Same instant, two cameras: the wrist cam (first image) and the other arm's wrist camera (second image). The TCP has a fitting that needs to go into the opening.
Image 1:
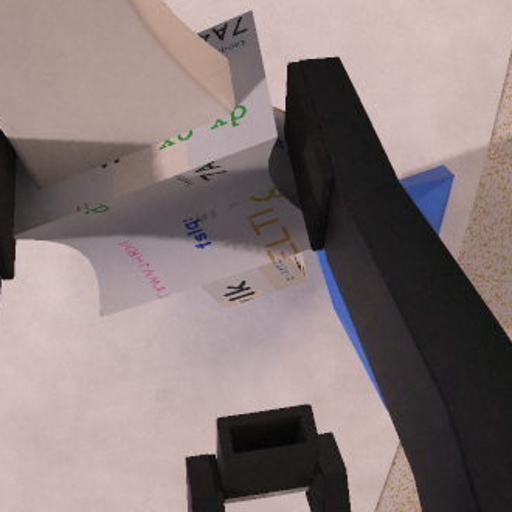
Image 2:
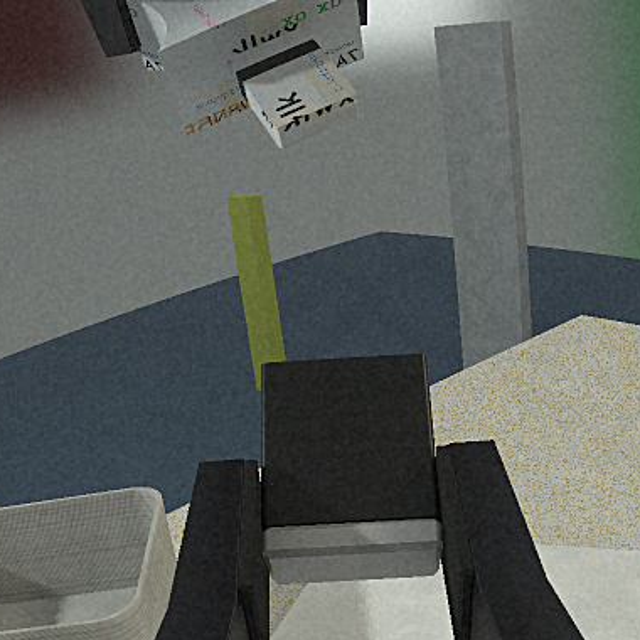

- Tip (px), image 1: (263, 280)
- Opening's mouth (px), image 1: (268, 434)
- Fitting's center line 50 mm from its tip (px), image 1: (129, 123)
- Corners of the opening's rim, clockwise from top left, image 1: (228, 426), (301, 415), (307, 442), (233, 453)
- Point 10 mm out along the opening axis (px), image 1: (270, 417)
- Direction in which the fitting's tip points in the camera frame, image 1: [0.46, 0.59, 0.66]
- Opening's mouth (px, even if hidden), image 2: (345, 380)
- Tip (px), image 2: (318, 121)
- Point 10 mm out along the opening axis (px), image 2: (342, 324)
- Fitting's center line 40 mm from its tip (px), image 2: (236, 14)
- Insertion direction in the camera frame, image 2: [0.05, 0.93, -0.37]
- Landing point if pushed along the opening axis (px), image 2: (327, 398)
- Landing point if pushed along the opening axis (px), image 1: (252, 417)
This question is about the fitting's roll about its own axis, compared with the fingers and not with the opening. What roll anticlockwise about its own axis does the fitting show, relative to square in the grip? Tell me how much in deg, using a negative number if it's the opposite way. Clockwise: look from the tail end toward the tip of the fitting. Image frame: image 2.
-1
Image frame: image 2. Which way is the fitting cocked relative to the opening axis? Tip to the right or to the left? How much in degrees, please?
Right, 25 degrees
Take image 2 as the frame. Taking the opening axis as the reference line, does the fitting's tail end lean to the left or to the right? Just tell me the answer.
Left
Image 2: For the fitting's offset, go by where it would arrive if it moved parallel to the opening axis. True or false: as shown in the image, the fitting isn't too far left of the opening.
False
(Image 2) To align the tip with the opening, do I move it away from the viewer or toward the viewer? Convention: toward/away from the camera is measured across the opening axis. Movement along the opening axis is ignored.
Toward
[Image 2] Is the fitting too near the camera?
No
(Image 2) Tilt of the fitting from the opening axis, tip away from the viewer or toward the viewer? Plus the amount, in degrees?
0 degrees
